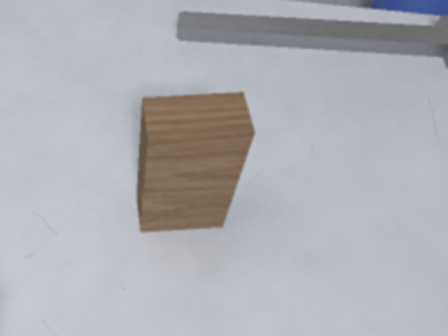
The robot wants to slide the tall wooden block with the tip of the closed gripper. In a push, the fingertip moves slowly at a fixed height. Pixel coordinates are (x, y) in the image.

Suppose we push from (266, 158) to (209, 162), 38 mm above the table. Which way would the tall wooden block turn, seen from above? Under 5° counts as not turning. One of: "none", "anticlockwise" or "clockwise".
anticlockwise
